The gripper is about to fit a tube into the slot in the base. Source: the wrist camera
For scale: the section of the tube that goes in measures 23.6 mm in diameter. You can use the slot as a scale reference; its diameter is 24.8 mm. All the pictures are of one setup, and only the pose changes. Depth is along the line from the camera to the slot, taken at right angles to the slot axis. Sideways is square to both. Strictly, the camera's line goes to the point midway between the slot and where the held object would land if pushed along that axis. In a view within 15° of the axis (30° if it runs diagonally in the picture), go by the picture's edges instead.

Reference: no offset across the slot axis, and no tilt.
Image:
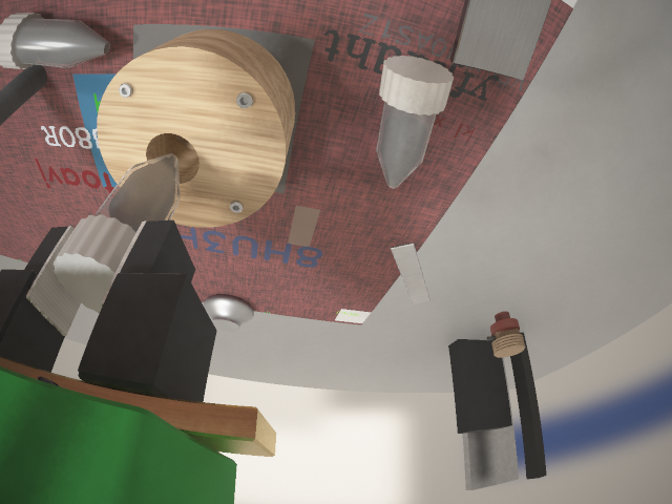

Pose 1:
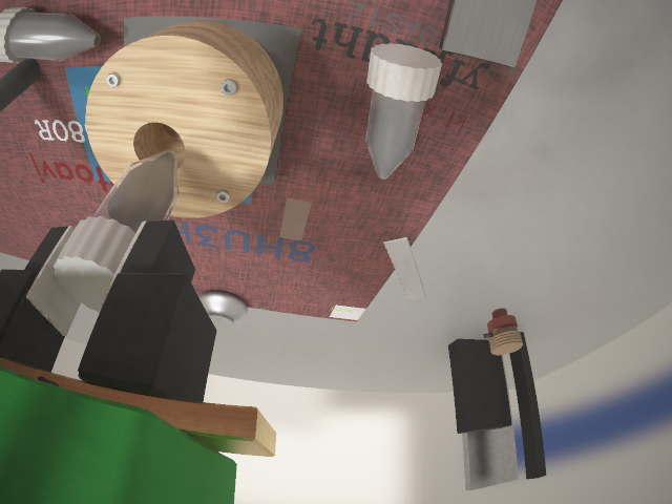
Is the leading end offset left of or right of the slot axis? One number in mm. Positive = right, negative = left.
5.8

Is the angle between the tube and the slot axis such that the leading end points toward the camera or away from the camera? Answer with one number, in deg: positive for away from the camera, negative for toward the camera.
-1

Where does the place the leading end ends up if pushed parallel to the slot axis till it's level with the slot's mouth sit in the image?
(171, 154)

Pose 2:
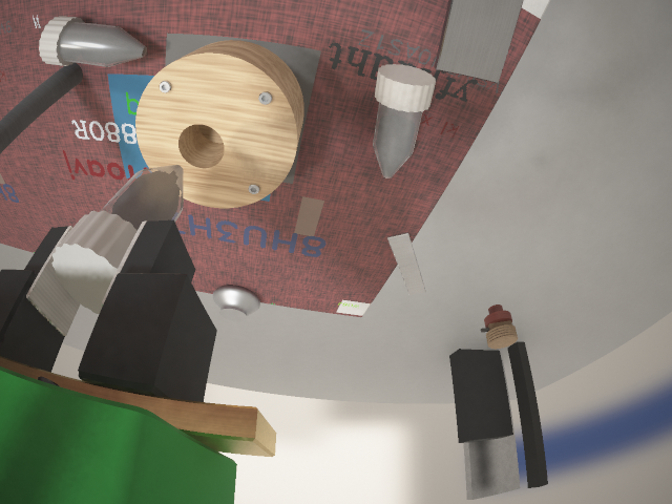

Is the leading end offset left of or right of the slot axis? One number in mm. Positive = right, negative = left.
-2.5

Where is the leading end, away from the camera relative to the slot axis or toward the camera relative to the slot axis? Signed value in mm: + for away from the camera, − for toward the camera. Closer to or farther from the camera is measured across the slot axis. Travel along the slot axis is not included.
-2.2

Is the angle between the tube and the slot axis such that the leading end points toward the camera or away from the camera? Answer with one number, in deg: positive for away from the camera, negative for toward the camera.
2

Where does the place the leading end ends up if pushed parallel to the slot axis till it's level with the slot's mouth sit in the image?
(199, 141)

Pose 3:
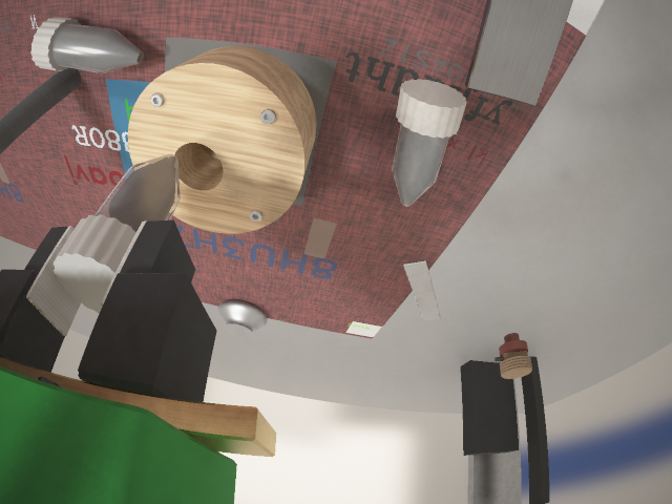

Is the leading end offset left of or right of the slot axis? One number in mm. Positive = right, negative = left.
-11.0

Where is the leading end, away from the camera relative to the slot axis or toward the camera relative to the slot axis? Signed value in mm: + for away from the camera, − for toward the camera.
-1.6

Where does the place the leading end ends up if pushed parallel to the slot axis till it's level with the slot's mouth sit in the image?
(181, 149)

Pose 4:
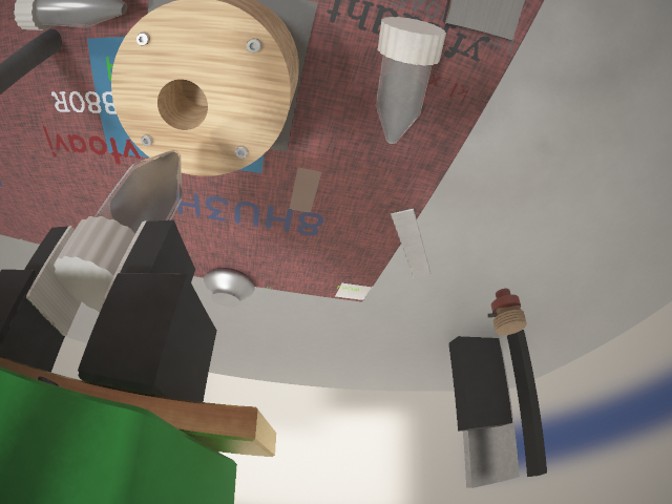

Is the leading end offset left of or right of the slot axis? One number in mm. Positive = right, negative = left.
11.9

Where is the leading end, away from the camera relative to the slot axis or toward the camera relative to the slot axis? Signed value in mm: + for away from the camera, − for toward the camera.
8.2

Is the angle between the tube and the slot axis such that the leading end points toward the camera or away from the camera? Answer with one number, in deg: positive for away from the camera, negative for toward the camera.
-3

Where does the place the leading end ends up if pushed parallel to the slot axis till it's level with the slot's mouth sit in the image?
(190, 133)

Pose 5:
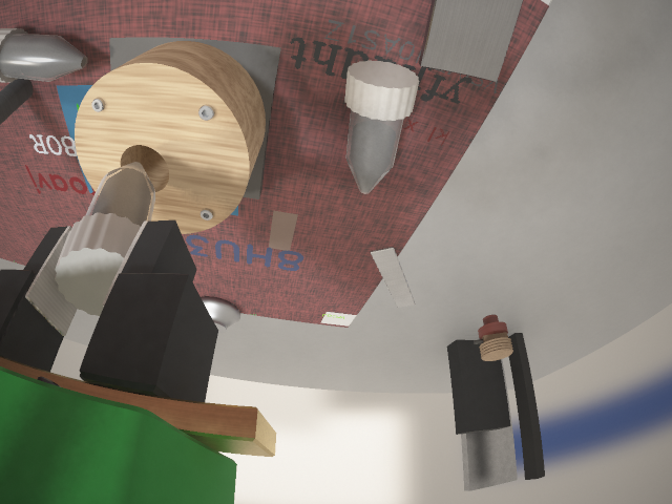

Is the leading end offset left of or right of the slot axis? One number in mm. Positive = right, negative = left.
-3.4

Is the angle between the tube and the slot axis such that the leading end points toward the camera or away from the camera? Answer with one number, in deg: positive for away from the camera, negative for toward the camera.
14

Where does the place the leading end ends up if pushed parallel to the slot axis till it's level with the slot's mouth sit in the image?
(137, 166)

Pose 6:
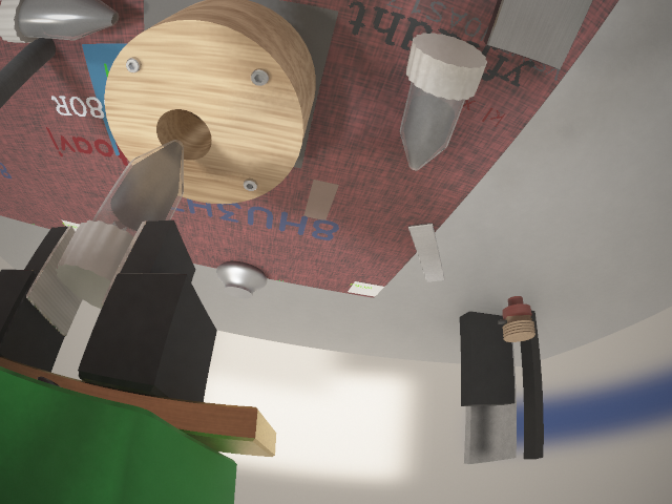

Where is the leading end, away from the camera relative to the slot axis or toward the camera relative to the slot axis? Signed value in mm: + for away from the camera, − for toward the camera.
3.8

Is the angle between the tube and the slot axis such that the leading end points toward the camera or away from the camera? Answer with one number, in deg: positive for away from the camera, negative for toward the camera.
-1

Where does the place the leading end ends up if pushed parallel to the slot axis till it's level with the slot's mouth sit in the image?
(179, 142)

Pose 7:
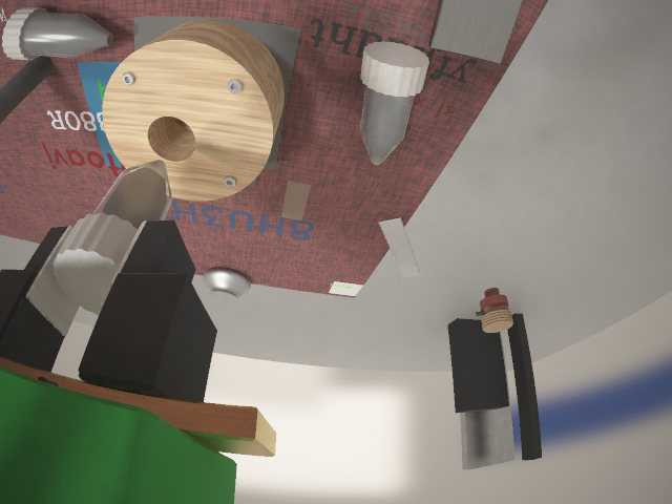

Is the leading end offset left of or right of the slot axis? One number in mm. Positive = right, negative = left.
2.3

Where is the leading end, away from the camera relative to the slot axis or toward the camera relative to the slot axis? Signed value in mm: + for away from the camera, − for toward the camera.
0.9

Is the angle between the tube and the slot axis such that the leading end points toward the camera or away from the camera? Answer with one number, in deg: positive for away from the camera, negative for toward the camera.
9

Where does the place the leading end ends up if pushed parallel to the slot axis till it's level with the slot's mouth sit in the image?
(174, 143)
